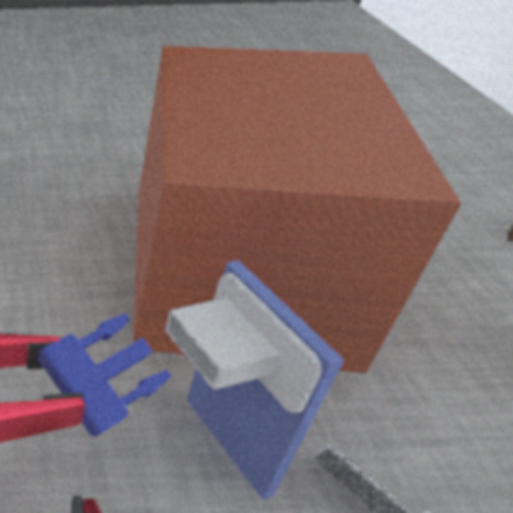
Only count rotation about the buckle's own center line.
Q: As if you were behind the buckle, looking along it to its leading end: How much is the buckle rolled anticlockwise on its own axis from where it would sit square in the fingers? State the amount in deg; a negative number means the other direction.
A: -29
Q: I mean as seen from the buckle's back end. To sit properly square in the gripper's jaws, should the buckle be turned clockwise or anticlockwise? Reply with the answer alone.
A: Anticlockwise
